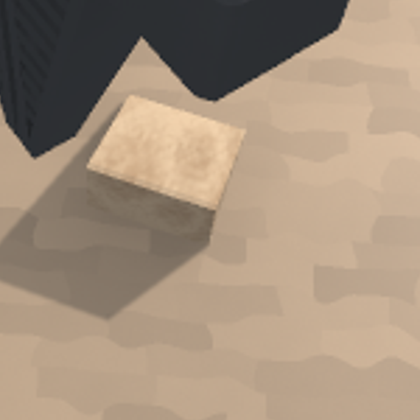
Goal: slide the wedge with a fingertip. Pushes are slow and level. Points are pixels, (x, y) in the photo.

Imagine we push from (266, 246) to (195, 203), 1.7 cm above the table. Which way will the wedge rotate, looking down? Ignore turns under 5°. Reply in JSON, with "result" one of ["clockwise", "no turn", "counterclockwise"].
{"result": "clockwise"}
